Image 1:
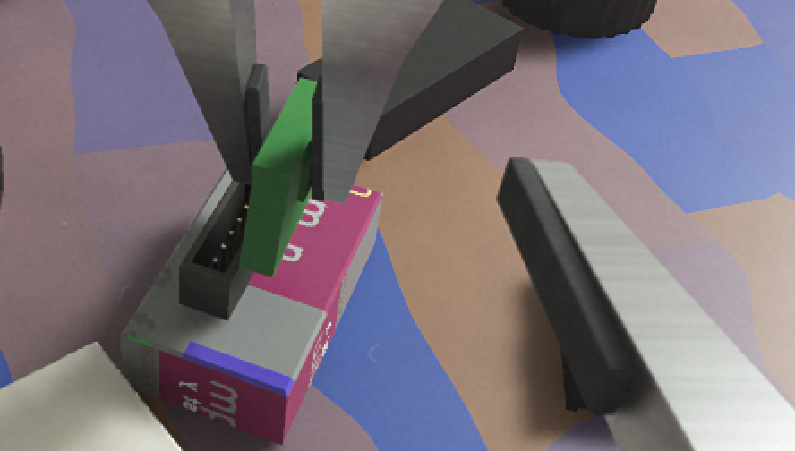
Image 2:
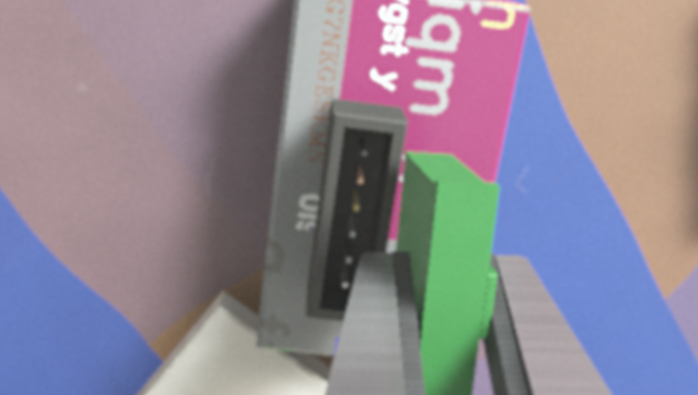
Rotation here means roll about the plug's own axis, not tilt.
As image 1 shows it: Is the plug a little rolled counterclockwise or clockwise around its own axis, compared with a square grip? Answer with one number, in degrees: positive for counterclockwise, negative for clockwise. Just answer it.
-3

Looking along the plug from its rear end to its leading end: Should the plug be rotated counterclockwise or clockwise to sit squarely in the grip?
counterclockwise
